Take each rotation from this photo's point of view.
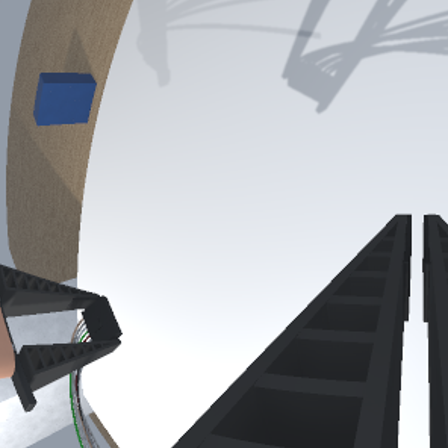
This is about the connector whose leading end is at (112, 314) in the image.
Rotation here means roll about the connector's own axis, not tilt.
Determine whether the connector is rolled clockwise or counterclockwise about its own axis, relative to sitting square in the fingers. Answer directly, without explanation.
clockwise
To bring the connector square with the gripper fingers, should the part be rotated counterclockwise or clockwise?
counterclockwise
